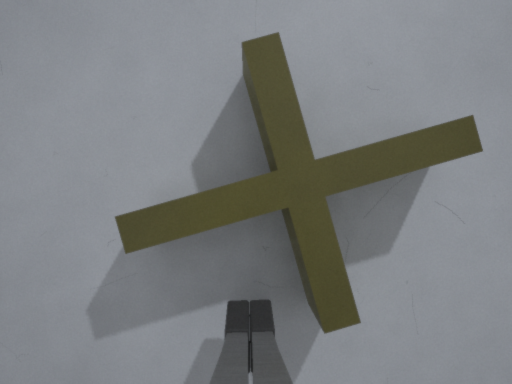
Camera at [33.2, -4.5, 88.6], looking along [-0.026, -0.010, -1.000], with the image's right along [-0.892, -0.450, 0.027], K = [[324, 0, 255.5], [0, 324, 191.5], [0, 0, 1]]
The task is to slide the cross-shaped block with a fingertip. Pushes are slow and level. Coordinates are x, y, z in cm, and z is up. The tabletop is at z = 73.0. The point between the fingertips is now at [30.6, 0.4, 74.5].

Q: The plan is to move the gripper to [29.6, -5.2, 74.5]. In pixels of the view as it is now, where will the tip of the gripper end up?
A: [326, 213]

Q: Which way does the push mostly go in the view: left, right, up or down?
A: up

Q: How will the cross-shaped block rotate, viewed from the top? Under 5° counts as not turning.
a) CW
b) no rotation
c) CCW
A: c

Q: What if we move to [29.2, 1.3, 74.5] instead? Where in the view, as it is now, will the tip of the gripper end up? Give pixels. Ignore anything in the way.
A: [268, 351]

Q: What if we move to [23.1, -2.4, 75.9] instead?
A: [448, 351]

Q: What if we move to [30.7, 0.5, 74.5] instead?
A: [245, 320]
